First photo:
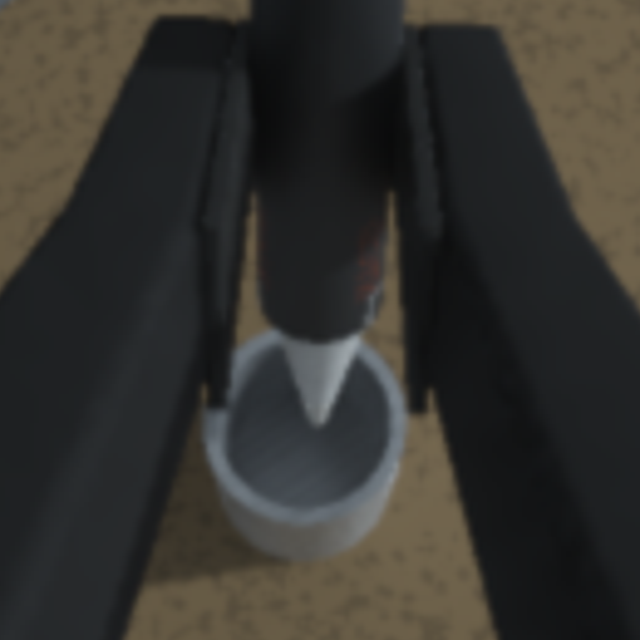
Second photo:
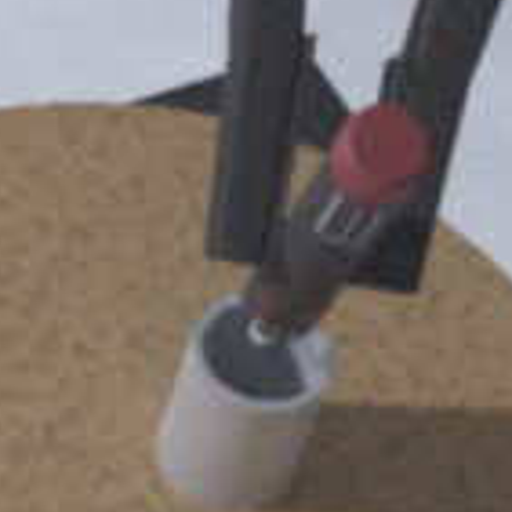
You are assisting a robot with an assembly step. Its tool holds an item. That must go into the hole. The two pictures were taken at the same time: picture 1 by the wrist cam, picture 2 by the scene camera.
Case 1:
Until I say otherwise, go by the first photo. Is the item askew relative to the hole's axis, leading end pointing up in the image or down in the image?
Down
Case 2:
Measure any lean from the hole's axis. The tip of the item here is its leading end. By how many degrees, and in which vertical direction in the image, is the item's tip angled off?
21.7° down
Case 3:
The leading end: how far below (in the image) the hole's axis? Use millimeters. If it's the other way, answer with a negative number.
+0.4
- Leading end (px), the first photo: x=317, y=421
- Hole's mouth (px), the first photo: x=305, y=421
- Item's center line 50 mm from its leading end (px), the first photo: x=326, y=50
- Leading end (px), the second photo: x=257, y=339
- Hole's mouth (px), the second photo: x=262, y=351
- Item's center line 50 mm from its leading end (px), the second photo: x=322, y=242
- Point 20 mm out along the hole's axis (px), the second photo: x=292, y=269
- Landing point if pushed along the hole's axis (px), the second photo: x=254, y=347
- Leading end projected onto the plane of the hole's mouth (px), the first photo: x=317, y=425
